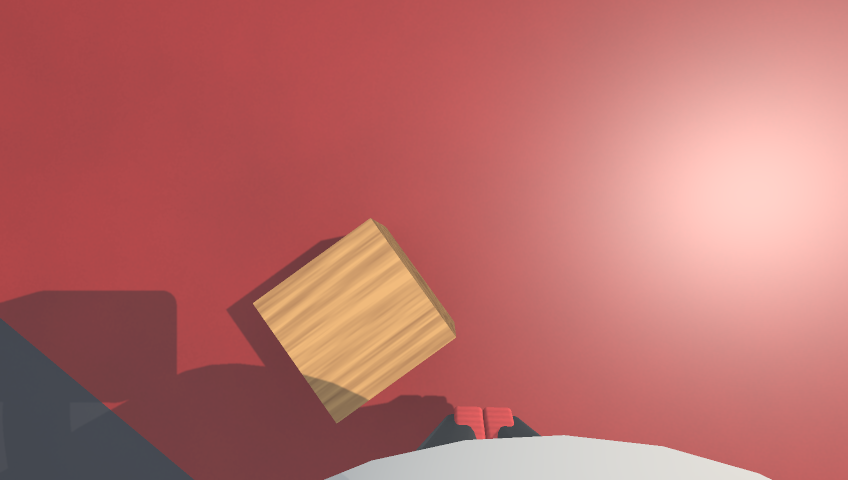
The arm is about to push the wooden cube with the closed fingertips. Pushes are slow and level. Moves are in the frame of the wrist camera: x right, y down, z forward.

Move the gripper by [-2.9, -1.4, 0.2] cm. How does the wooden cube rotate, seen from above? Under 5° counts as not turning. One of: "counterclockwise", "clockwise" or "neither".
clockwise
